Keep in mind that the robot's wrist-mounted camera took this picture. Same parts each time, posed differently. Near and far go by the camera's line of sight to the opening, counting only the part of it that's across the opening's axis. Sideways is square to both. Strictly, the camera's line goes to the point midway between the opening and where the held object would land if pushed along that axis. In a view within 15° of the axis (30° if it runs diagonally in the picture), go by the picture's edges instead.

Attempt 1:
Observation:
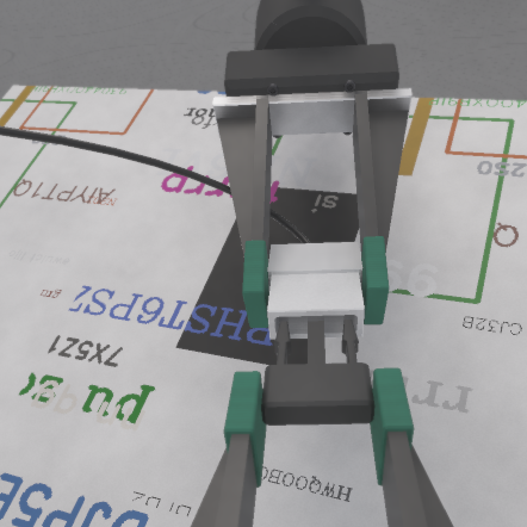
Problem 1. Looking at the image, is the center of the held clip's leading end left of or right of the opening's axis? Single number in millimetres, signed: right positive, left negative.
0.0
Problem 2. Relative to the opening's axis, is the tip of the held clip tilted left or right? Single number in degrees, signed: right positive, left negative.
0
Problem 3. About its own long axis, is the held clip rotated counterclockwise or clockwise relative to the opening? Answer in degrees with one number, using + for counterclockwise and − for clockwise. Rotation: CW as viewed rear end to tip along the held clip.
0
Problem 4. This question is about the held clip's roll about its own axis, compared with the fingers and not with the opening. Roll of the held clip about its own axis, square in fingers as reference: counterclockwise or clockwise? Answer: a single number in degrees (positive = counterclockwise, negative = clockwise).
0

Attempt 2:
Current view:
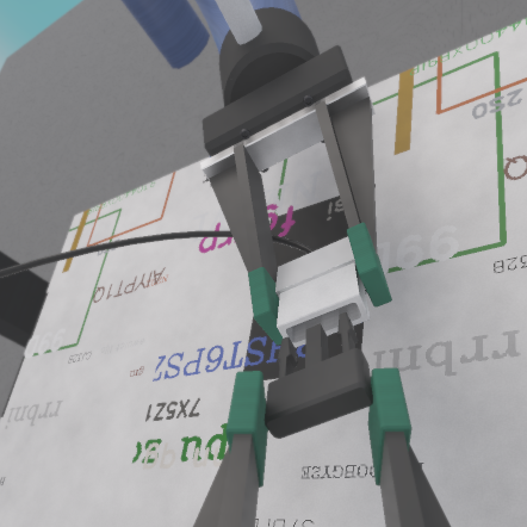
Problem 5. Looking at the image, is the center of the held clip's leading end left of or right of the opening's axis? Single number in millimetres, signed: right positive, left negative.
-2.3
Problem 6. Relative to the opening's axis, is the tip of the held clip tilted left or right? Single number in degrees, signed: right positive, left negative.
0
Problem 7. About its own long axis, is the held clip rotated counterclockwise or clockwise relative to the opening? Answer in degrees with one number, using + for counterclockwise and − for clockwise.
+2
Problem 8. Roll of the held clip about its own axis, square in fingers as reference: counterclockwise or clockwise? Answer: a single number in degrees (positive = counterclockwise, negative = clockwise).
+24

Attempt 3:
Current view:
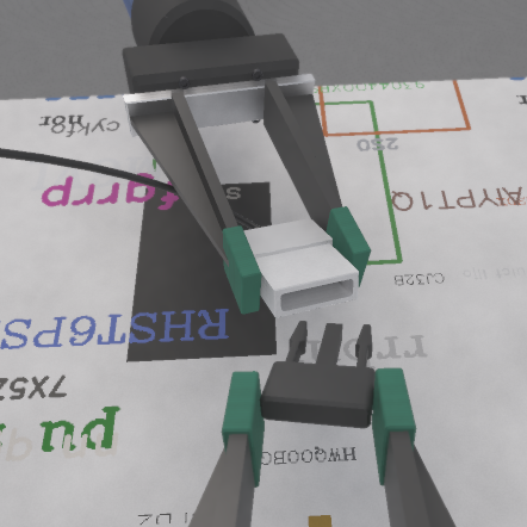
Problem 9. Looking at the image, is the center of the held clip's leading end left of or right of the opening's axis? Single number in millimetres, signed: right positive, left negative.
-3.2
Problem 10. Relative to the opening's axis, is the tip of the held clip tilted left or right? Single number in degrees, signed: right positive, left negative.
+25
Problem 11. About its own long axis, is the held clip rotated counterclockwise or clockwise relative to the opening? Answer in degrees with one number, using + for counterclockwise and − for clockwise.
0
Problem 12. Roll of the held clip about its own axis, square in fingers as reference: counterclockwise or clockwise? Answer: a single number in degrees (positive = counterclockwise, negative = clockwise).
0

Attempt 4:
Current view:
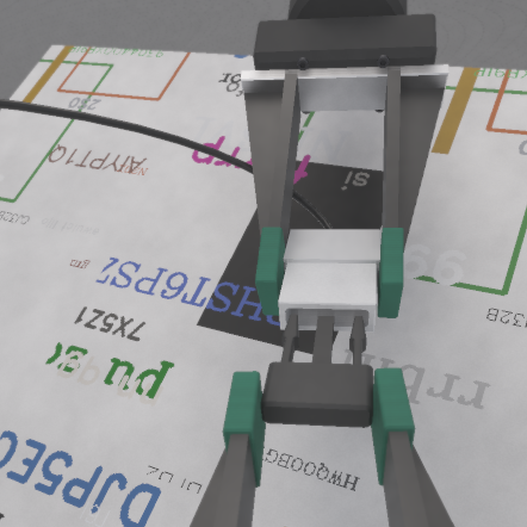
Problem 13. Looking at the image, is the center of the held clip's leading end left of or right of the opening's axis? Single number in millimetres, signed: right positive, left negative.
0.0
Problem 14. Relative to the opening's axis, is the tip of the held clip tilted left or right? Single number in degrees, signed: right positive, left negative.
0
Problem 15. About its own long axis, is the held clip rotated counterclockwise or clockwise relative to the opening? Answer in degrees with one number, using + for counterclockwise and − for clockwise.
0
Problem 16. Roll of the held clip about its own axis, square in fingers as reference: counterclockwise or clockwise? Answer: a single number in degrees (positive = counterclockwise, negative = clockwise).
0

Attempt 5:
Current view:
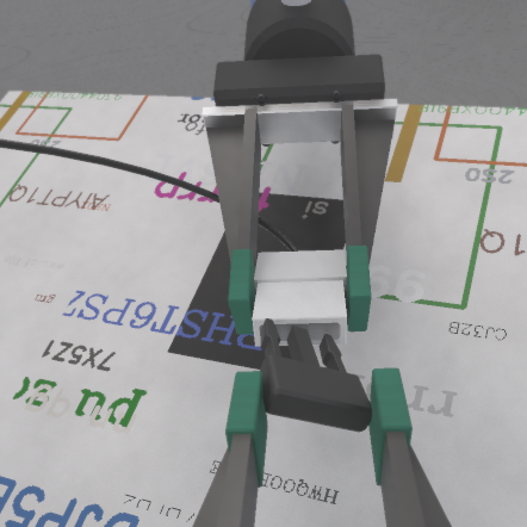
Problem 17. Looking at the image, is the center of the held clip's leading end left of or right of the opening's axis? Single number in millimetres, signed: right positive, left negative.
-1.2
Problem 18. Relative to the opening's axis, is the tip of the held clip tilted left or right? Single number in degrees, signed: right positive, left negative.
-10
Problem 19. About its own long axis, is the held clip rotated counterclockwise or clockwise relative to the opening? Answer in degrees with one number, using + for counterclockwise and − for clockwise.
-23
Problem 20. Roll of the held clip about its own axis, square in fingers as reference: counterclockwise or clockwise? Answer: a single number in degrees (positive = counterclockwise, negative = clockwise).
-23

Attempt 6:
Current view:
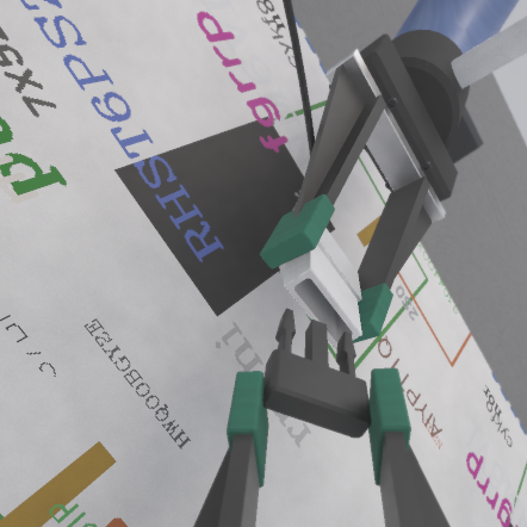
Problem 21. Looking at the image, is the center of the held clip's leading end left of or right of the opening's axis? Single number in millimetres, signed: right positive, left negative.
-3.1
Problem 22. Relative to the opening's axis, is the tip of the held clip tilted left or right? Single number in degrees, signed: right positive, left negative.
0
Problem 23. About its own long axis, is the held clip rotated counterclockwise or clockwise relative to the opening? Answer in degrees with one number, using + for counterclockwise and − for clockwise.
+30
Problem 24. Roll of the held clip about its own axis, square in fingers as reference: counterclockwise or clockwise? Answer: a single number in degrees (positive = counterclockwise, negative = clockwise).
-26

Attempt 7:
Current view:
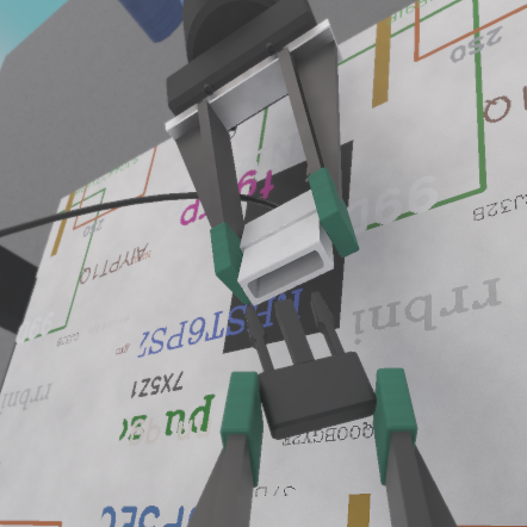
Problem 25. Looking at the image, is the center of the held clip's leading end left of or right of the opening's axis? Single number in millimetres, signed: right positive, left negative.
0.0
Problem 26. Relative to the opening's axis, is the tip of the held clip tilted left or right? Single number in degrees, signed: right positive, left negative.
-19
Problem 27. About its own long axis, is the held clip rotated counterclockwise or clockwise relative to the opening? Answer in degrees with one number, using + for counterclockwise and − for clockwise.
-25
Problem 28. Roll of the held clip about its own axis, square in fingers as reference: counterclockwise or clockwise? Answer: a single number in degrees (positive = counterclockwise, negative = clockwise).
-3

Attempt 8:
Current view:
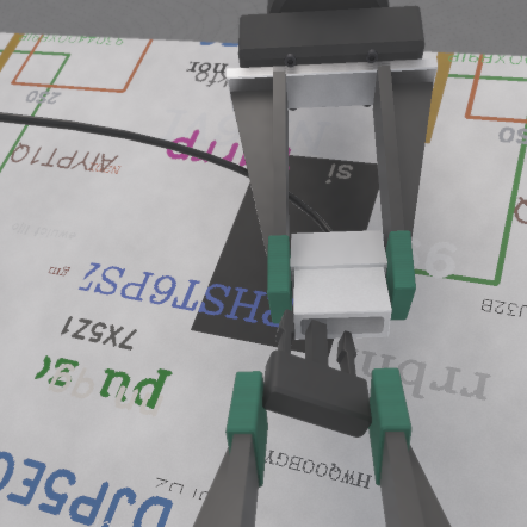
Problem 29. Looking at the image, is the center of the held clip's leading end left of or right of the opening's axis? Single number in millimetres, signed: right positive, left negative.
-9.0
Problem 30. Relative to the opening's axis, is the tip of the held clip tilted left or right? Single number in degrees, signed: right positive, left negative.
0
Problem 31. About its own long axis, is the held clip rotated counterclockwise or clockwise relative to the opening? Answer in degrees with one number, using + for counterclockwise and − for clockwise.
-24
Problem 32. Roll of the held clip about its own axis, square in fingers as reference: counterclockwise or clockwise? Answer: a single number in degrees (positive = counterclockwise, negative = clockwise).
-24
